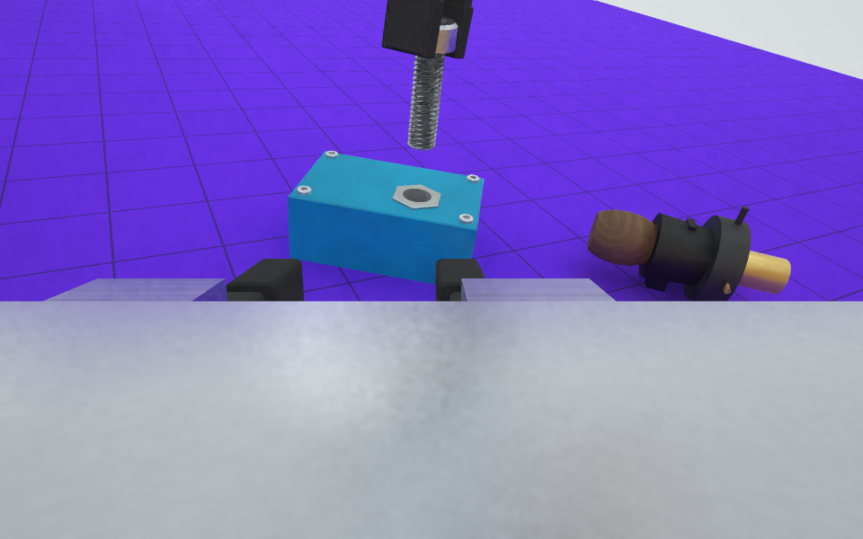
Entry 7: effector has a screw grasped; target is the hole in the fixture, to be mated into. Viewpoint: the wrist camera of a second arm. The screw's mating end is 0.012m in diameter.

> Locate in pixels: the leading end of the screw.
x=421, y=145

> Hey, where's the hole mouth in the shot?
x=417, y=195

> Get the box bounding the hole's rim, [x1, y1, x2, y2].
[402, 188, 431, 202]

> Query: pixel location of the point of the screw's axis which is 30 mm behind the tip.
x=428, y=72

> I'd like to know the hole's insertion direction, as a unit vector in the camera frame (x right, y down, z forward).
[-0.12, 0.81, 0.58]

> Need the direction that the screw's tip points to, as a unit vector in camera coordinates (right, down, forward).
[-0.10, 0.79, 0.60]

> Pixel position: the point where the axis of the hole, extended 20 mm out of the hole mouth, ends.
x=422, y=153

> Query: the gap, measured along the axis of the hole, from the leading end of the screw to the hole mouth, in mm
24.5 mm

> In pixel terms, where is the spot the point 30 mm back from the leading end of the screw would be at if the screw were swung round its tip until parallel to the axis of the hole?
x=429, y=72

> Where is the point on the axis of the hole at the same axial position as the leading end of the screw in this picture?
x=423, y=143

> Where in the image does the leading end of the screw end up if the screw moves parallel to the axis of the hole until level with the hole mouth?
x=415, y=196

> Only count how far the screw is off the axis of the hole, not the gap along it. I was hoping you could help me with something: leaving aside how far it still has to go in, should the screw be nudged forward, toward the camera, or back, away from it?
back

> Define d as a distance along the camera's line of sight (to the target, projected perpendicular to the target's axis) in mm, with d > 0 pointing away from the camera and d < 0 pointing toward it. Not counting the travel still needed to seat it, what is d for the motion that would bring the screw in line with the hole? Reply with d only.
1.7
